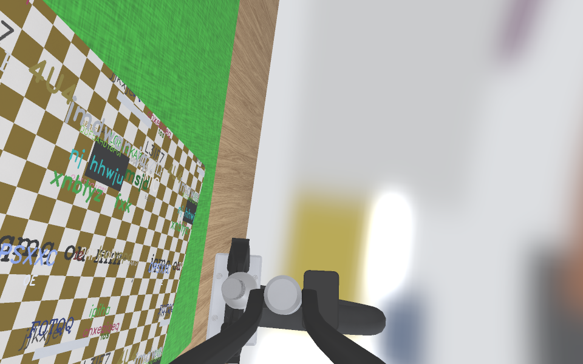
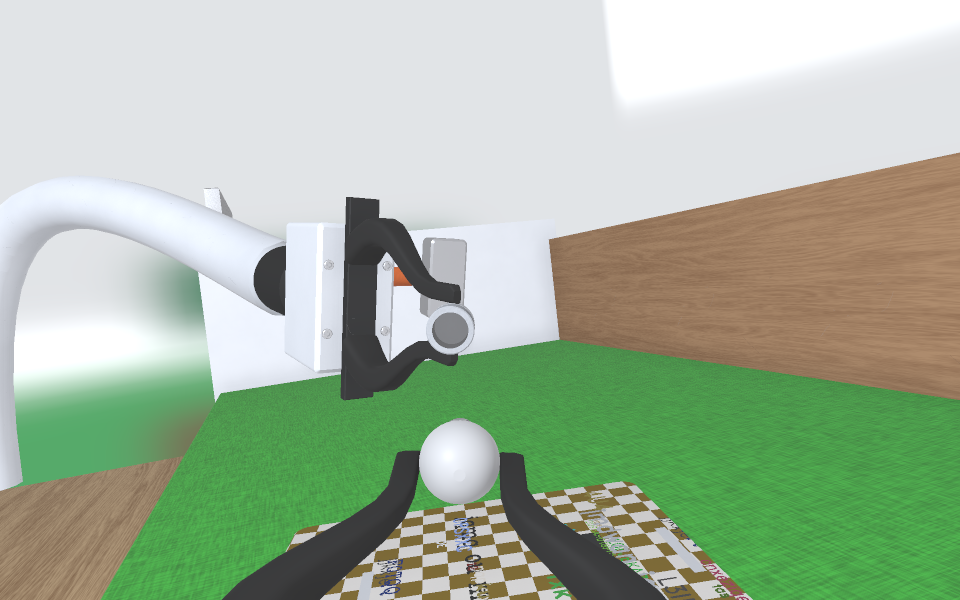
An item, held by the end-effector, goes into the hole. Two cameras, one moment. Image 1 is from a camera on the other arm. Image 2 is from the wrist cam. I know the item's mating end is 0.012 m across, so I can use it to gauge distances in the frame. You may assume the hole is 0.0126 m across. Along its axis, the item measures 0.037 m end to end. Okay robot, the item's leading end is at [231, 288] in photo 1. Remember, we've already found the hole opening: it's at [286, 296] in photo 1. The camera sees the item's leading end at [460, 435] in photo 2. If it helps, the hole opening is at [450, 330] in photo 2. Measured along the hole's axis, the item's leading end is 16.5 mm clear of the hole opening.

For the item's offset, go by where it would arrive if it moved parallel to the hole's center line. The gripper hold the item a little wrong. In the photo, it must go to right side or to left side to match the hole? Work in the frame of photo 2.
Left side

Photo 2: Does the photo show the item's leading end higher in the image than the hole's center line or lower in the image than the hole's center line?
lower

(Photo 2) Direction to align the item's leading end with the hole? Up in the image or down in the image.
up

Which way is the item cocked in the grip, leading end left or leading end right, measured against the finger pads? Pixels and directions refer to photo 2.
left

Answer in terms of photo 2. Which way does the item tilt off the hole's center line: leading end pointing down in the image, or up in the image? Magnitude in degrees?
0°

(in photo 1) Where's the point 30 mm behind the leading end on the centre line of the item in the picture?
[241, 290]

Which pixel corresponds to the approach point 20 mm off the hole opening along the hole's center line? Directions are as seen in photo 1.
[288, 298]

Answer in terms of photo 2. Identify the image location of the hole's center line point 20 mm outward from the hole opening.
[447, 337]

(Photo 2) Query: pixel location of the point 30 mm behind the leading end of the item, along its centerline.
[459, 466]

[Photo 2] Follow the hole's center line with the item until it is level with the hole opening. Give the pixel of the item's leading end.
[461, 422]

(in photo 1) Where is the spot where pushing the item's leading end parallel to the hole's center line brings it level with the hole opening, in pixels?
[224, 285]
